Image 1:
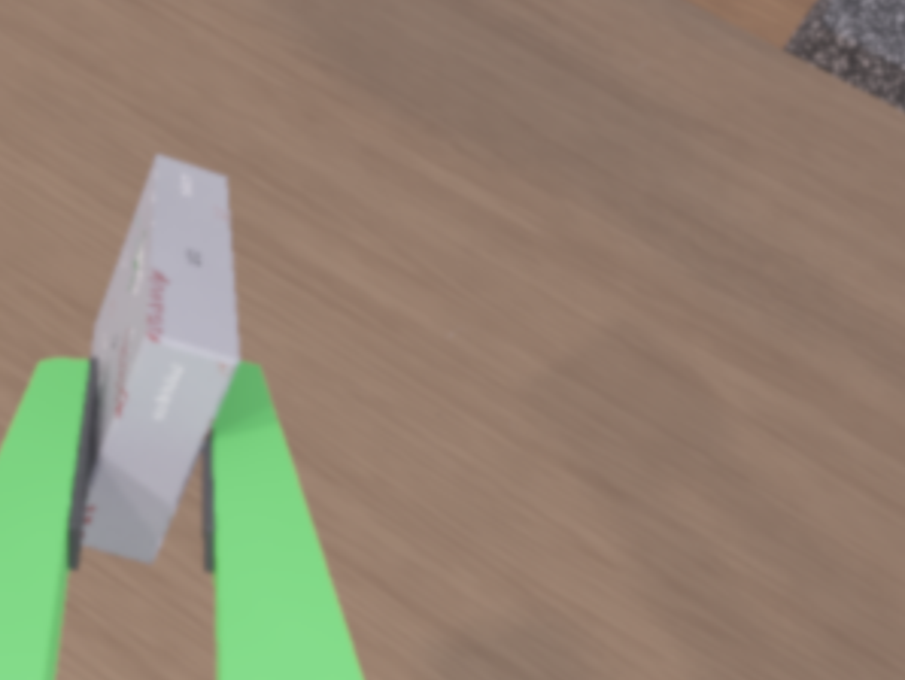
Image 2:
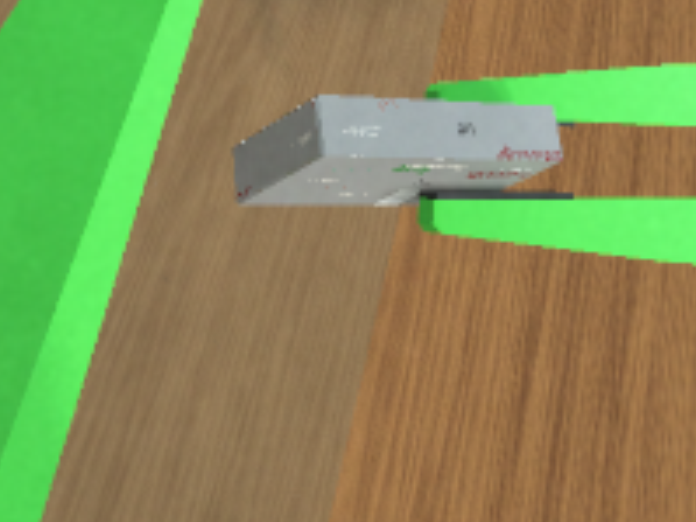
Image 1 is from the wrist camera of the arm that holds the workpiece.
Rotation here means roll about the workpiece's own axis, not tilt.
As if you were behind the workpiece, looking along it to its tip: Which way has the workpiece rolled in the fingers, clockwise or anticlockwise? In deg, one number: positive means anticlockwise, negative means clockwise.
-18.3
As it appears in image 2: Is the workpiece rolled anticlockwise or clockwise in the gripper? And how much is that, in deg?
anticlockwise, 18.3°
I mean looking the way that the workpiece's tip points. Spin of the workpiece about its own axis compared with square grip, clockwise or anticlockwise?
clockwise
